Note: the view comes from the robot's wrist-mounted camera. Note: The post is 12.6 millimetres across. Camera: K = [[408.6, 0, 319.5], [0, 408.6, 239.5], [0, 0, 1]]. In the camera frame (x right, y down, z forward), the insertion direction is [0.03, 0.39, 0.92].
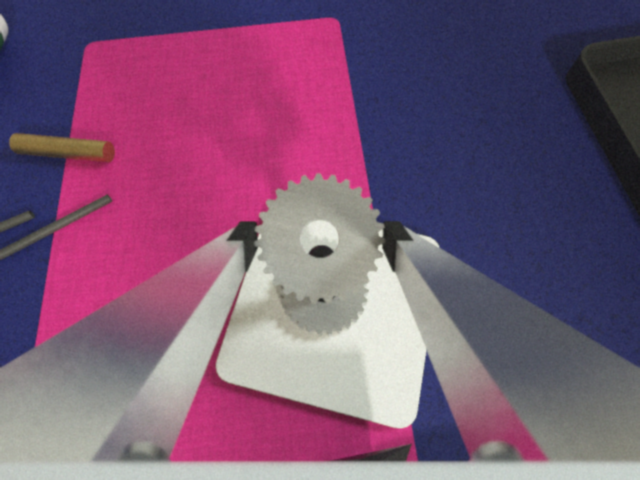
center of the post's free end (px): x=321, y=256
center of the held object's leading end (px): x=319, y=239
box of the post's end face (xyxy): [311, 247, 331, 265]
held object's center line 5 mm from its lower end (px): x=319, y=238
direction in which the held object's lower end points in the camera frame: [0.00, 0.03, 1.00]
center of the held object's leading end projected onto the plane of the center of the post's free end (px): x=321, y=255
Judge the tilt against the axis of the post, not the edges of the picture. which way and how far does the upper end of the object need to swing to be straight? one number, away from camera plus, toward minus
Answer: +21.5°
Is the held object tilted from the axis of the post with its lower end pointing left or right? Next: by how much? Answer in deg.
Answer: left, 0.1 deg
